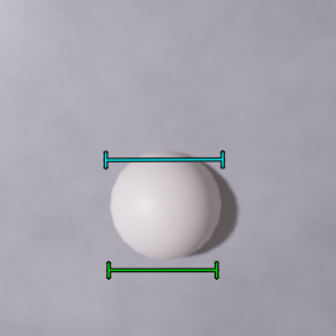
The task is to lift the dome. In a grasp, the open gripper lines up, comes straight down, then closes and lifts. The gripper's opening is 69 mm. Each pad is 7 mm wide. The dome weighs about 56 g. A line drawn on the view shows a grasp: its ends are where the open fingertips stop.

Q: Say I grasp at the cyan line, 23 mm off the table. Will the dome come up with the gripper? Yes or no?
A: No
